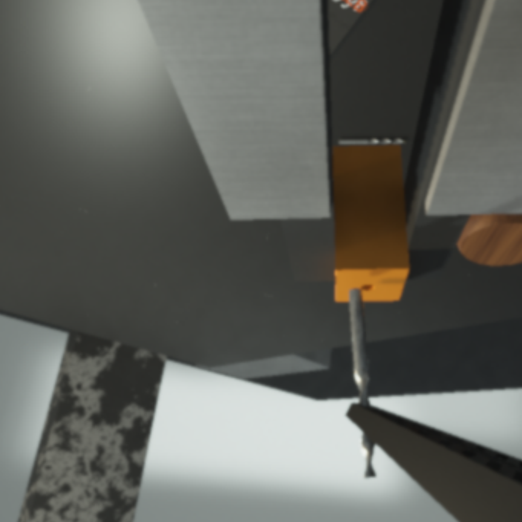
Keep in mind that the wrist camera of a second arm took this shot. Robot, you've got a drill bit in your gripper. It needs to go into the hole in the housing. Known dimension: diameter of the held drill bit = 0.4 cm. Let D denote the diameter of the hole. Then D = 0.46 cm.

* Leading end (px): (355, 289)
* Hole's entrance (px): (367, 287)
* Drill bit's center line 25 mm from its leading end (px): (361, 372)
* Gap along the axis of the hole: 2.7 mm
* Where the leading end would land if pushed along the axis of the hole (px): (354, 281)
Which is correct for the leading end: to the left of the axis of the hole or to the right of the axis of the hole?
Left
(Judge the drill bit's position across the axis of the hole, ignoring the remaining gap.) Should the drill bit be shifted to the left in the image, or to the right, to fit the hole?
It should be shifted to the right.
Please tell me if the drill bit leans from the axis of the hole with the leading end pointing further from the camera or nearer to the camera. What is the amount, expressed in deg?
Nearer, 6 degrees
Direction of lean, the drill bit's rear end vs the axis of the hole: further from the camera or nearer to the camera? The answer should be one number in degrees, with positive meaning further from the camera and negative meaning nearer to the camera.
6
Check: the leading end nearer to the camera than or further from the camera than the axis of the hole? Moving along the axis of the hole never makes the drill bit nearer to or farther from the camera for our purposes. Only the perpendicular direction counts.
Nearer
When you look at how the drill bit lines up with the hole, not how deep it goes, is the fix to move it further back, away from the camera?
Yes
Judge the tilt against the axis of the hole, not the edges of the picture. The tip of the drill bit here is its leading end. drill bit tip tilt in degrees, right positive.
-2
